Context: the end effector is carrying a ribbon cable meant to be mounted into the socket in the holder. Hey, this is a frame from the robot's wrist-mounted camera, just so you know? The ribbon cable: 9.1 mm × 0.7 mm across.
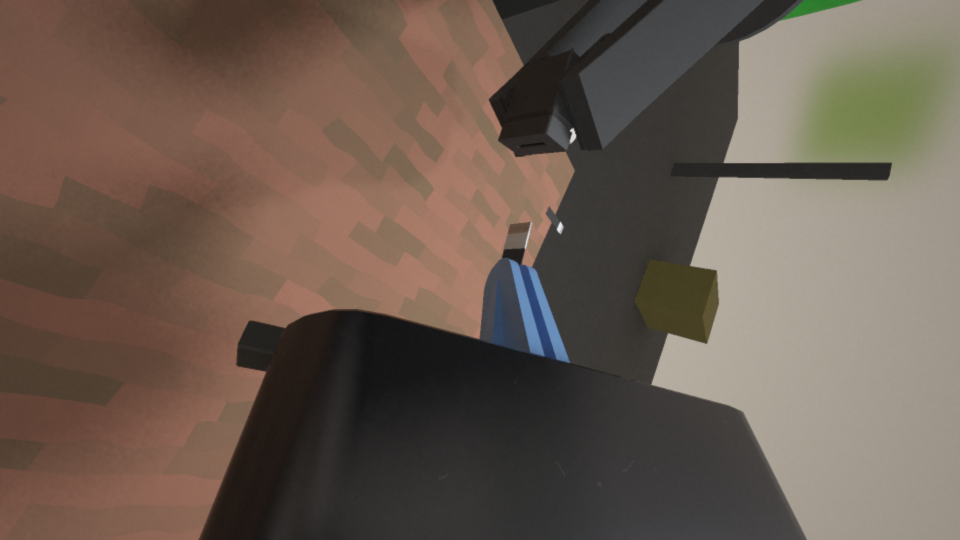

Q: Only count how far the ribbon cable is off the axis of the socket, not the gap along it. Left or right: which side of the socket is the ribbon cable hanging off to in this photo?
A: right
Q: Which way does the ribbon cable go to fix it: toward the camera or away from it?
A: Toward the camera, 29.2 mm.
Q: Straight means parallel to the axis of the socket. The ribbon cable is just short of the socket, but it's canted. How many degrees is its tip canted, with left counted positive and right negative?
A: +3°
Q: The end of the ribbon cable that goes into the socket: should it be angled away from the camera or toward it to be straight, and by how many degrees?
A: Toward the camera, 15°
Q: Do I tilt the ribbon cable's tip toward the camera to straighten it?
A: Yes.
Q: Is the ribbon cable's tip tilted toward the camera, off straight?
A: No.
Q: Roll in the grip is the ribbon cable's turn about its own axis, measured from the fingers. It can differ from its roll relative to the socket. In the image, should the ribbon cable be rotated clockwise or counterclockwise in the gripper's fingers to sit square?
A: counterclockwise
